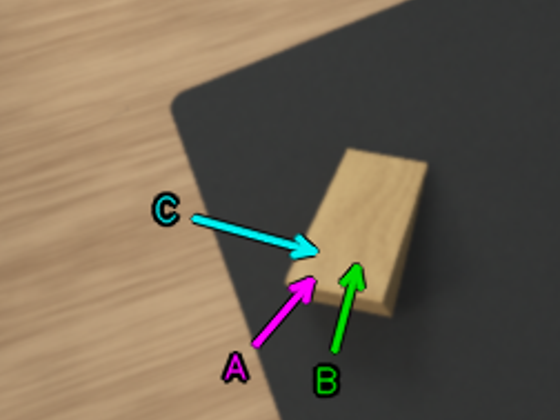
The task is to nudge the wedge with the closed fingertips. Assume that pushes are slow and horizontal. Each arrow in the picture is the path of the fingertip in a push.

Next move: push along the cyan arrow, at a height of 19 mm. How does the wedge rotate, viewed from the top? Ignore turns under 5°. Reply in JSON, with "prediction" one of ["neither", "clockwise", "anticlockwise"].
{"prediction": "anticlockwise"}
